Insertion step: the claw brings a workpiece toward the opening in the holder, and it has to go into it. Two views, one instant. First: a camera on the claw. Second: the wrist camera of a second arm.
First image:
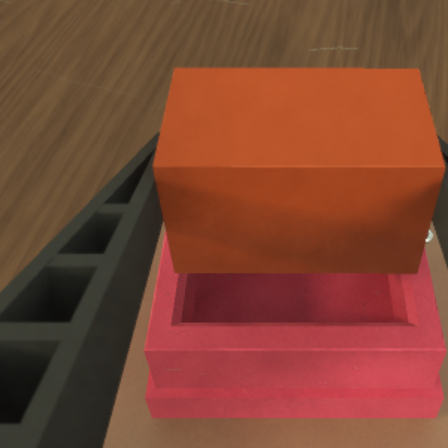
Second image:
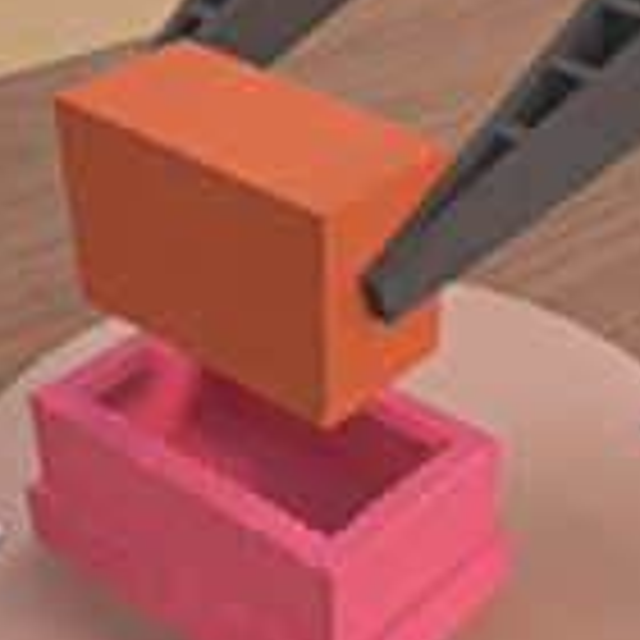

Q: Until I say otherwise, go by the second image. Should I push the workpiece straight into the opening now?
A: Yes. It's lined up and straight, so slide it straight in.
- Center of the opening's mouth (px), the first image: [294, 263]
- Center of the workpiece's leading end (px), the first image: [295, 220]
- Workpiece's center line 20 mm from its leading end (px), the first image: [296, 156]
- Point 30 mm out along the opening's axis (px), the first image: [295, 177]
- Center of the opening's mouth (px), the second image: [262, 415]
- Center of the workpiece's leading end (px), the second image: [258, 324]
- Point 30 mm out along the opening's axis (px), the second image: [253, 239]
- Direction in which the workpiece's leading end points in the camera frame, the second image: [-0.04, 0.77, 0.64]
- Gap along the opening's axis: 16.2 mm
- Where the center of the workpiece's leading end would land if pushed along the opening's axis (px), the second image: [262, 415]
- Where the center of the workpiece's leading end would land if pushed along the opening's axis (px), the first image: [294, 263]
